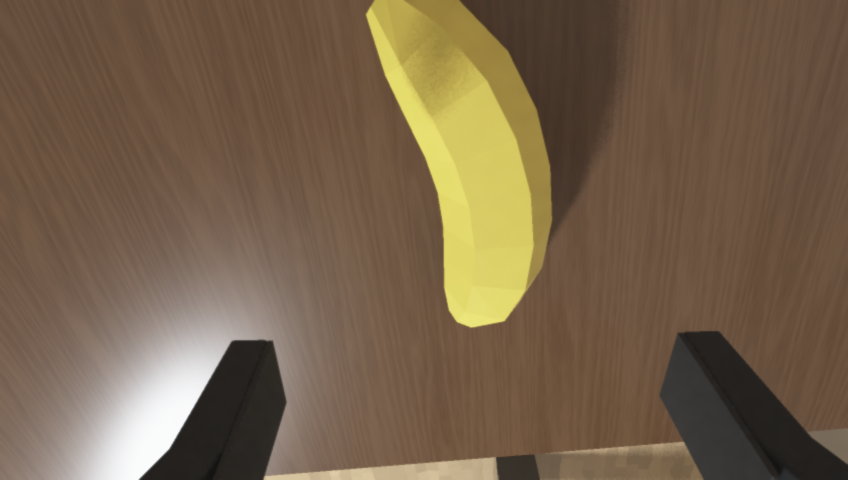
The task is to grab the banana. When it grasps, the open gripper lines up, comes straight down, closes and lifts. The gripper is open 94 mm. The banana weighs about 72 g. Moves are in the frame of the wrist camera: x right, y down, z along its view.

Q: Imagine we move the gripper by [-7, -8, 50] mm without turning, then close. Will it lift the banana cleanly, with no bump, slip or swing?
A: No

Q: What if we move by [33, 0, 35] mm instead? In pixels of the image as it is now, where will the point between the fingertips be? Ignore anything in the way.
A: [568, 339]
